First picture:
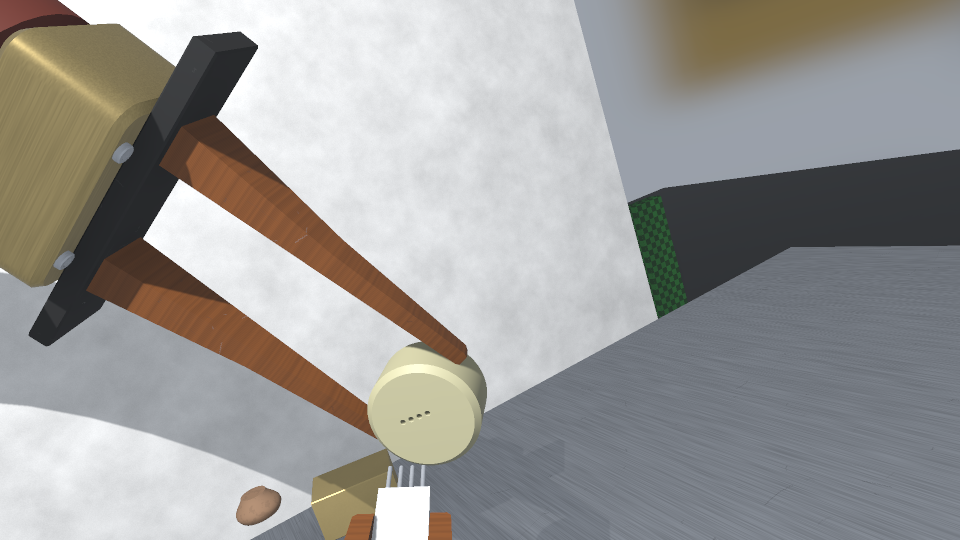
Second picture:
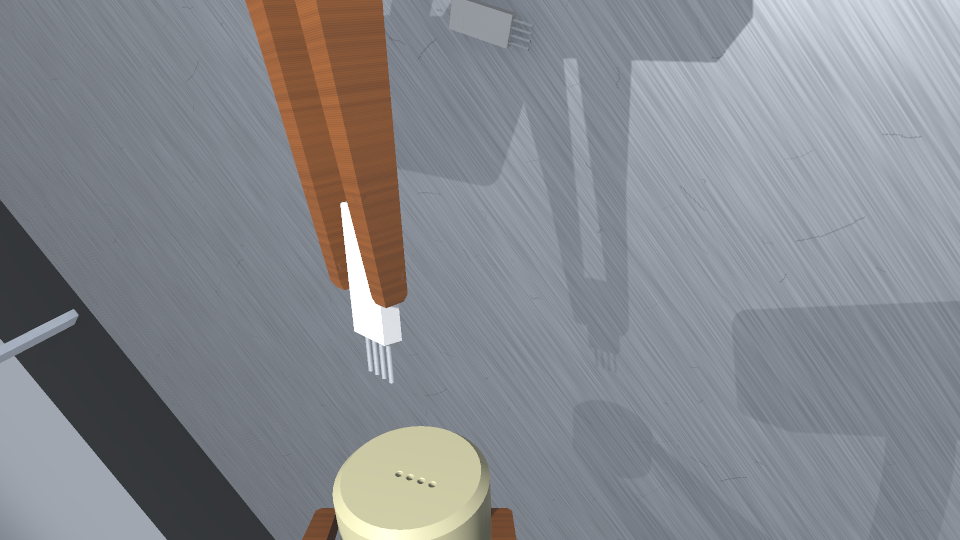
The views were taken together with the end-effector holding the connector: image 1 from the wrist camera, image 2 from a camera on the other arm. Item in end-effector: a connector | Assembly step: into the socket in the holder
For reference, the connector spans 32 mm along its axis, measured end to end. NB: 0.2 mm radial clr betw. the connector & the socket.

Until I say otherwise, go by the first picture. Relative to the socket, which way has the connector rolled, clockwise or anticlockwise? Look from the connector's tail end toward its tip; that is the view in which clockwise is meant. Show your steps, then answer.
Across its tip, its midline runs from [388, 467] to [425, 466]
Matched to the socket, that would run from [390, 473] to [423, 460]
So it's rolled about 26° clockwise
So: clockwise

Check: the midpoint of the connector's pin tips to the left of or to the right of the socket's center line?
right

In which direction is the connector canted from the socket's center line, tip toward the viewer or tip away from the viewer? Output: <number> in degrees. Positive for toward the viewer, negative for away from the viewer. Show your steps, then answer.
Tip at [407, 467]
10 mm back along its center line: [404, 500]
If it were straight, that would be at [396, 496]
The difference has a component of 2.2 px away from the viewer
At about 3.74 px/mm, that's 2.2 / 3.74 = 0.6 mm
Its tail end leans asin(0.6 / 10) = 3° that way, so its tip points toward the viewer
So: 3

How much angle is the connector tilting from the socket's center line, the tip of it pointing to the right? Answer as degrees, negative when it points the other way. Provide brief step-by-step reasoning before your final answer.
Tip at [407, 467]
10 mm back along its center line: [404, 500]
If it were straight, that would be at [396, 496]
The difference has a component of 9.0 px to the right
At about 4.64 px/mm, that's 9.0 / 4.64 = 1.9 mm
Its tail end leans asin(1.9 / 10) = 11° that way, so its tip points to the left
So: -11

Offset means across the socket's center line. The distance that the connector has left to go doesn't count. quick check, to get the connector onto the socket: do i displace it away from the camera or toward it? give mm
away from the camera, 3.6 mm

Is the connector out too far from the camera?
No

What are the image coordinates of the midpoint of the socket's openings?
[415, 418]

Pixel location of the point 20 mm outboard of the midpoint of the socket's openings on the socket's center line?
[397, 463]

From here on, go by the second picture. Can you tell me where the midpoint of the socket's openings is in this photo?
[415, 479]

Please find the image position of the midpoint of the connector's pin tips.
[381, 376]

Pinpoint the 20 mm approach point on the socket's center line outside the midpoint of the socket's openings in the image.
[405, 397]

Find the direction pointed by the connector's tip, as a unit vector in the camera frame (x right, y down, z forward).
[0.05, 0.97, 0.24]

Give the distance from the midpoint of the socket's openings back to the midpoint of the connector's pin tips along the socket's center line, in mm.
24.2 mm

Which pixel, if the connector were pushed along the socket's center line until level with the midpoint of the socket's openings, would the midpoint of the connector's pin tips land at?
[395, 475]

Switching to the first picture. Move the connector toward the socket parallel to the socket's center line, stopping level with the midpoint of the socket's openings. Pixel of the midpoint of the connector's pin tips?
[427, 410]
